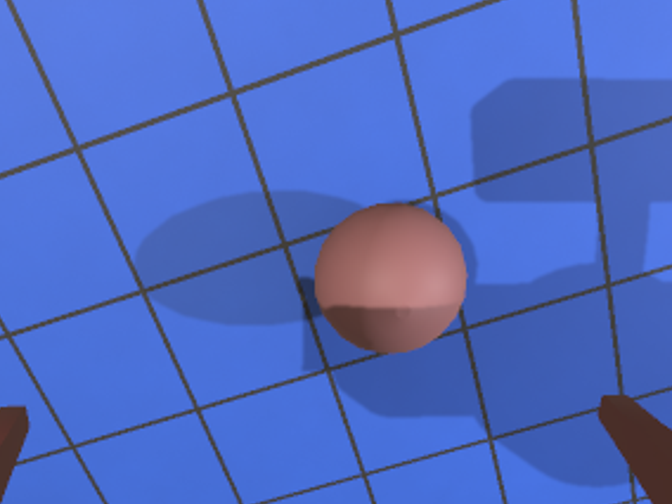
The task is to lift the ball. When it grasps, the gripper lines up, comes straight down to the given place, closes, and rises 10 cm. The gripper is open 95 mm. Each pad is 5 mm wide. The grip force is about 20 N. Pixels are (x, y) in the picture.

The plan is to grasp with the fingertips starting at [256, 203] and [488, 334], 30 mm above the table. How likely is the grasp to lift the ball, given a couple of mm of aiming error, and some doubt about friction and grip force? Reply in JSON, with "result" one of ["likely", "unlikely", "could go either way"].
{"result": "likely"}
